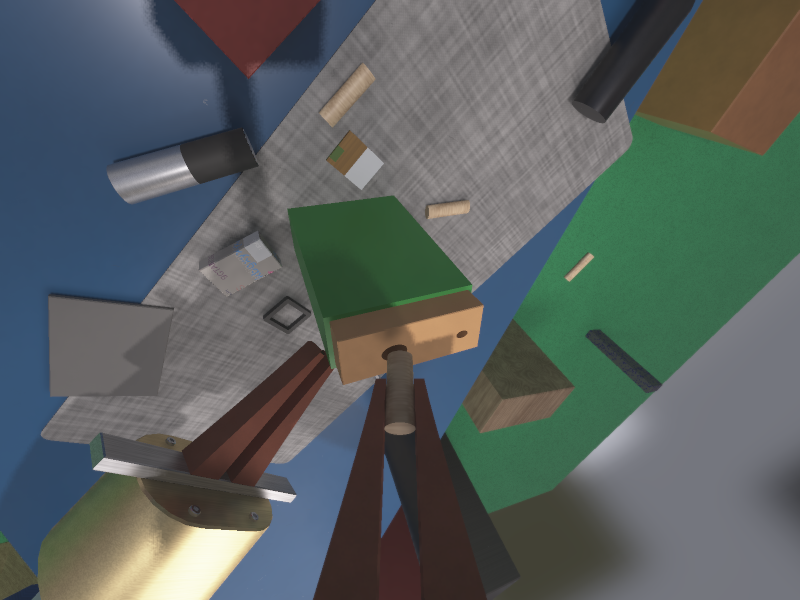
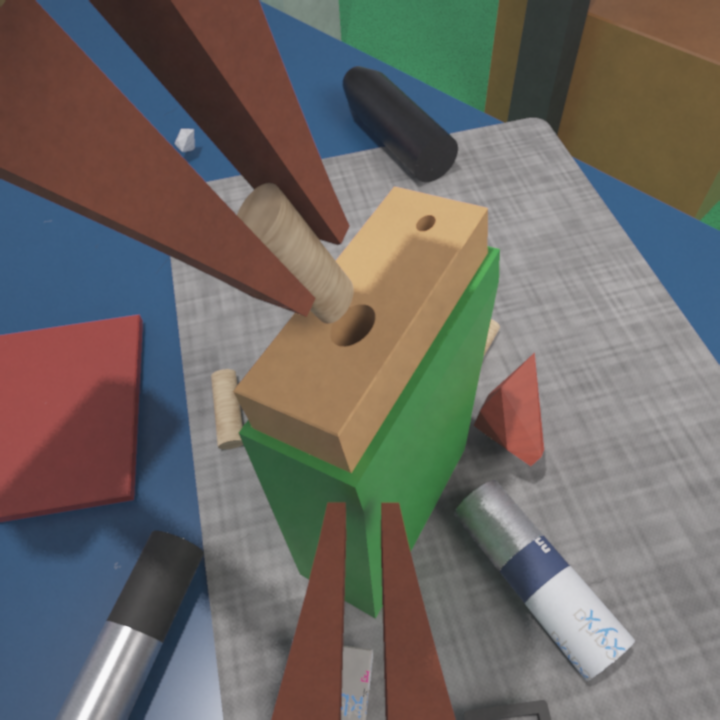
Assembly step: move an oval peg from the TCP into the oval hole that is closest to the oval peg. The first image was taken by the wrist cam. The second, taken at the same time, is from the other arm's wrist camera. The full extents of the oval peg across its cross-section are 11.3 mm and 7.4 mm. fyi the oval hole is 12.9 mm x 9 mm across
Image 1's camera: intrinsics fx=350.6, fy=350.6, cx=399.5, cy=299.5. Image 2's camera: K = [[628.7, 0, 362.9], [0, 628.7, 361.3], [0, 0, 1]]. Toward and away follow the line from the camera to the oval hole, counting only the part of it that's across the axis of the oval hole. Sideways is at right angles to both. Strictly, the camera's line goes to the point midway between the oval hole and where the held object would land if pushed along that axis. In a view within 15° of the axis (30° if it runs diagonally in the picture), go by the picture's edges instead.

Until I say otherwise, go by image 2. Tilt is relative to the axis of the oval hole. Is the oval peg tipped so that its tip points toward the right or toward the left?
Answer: Its tip points toward the right.

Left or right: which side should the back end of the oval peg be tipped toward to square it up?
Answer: Right

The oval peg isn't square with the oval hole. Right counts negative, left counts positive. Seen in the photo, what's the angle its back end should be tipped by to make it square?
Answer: -13°

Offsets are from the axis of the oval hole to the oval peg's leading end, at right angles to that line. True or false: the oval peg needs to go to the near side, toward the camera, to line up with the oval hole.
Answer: True

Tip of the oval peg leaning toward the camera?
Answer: No

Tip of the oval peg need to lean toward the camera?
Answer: Yes

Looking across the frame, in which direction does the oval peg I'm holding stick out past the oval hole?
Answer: To the left.
